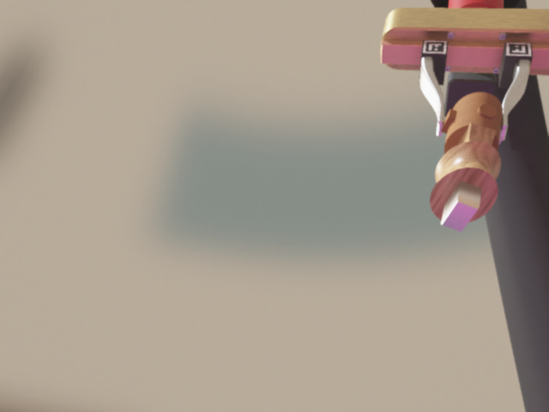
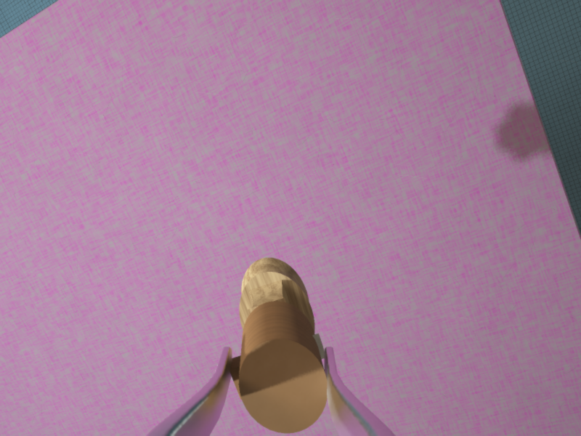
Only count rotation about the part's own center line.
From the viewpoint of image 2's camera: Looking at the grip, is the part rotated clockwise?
no
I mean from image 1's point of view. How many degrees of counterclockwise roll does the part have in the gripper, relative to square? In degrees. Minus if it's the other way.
-17
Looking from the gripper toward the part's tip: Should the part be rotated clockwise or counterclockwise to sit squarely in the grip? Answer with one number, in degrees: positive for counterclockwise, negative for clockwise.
-17
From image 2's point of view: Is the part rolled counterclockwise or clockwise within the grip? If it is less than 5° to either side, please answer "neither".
counterclockwise
